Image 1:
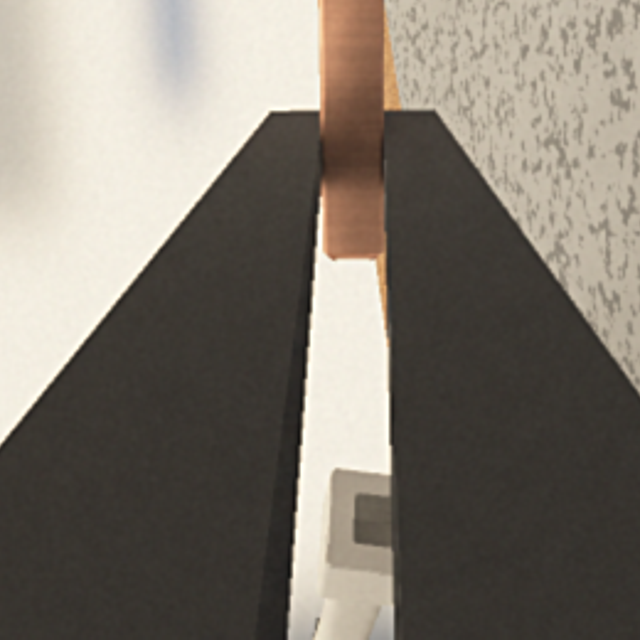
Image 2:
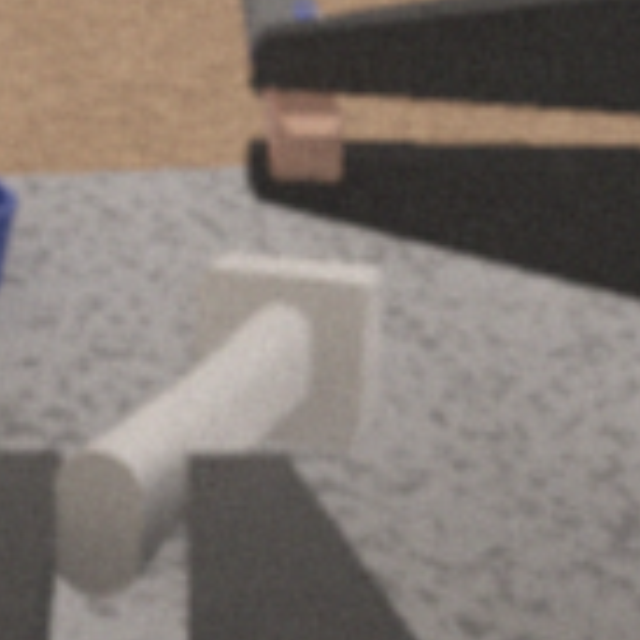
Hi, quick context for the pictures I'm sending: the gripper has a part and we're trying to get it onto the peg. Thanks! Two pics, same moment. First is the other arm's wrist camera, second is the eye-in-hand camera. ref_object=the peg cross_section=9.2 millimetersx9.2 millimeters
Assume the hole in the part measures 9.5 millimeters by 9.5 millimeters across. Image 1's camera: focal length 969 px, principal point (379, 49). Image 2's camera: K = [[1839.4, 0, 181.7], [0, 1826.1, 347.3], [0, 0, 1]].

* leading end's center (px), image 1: (380, 520)
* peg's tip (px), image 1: (353, 251)
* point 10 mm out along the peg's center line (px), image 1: (354, 308)
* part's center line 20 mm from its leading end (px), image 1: (360, 579)
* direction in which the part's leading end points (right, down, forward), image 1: [0.18, -0.82, -0.54]
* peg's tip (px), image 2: (309, 152)
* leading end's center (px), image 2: (298, 339)
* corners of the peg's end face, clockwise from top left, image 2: (284, 127), (336, 128), (334, 177), (282, 176)
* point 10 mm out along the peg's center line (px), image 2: (314, 175)
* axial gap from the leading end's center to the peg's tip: 55.2 mm
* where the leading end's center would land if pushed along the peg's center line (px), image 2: (273, 180)
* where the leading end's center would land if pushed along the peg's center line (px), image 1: (380, 237)
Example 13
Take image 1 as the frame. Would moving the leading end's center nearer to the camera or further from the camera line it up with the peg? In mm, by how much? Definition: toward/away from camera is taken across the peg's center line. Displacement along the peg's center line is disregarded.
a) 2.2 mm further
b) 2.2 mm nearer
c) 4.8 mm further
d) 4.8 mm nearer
d
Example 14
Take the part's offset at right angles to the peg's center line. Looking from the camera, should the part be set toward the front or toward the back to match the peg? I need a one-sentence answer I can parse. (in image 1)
It should be set toward the front.
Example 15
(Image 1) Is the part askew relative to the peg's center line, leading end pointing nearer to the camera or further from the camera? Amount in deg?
17.5° nearer
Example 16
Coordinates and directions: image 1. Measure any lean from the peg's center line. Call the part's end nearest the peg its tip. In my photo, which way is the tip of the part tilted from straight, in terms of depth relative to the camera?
Toward the camera
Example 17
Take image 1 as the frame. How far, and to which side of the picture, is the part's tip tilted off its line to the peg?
10.3° to the right
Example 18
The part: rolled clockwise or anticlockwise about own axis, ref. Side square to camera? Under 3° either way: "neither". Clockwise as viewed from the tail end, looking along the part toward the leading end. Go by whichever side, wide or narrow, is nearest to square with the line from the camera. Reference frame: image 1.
clockwise
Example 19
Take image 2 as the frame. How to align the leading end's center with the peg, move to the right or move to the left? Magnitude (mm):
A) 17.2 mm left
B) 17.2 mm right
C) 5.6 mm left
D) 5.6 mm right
D
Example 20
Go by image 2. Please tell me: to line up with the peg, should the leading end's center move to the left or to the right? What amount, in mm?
5.6 mm right
